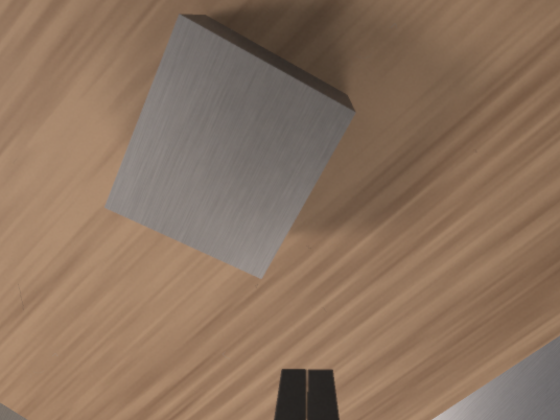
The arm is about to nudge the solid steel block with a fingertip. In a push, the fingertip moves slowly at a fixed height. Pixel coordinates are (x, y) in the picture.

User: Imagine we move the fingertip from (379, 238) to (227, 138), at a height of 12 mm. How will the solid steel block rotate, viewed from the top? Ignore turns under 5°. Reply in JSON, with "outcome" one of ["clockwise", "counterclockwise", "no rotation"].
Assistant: {"outcome": "no rotation"}
